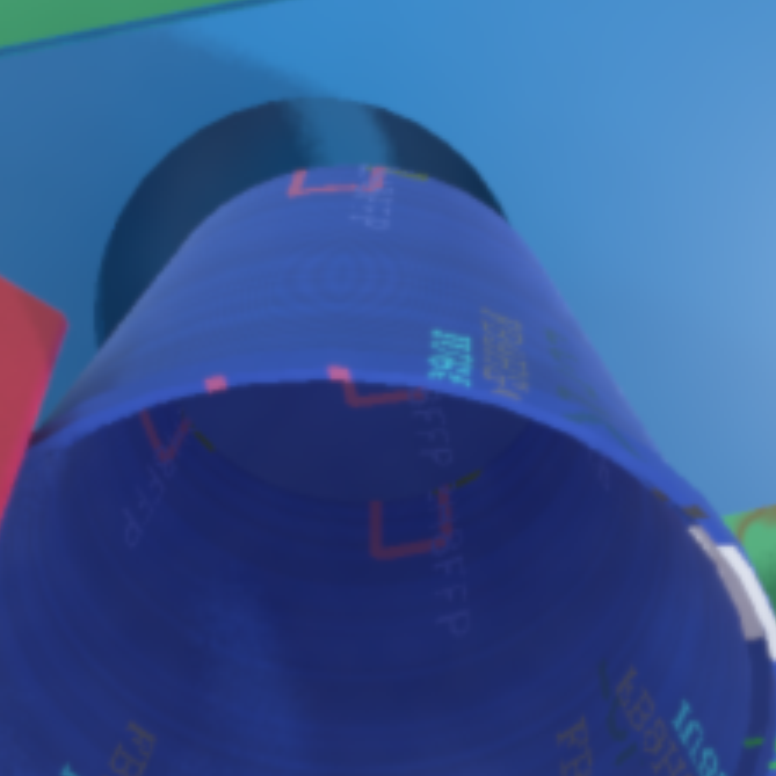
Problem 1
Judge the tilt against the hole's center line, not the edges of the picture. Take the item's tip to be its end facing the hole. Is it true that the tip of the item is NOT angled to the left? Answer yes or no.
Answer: yes
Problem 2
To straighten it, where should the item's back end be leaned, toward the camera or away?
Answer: It should be leaned toward the camera.
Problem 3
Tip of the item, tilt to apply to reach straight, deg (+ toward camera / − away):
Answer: -18°
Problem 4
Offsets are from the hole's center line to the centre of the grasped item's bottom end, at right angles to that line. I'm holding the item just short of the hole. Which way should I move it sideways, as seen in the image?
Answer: Left.
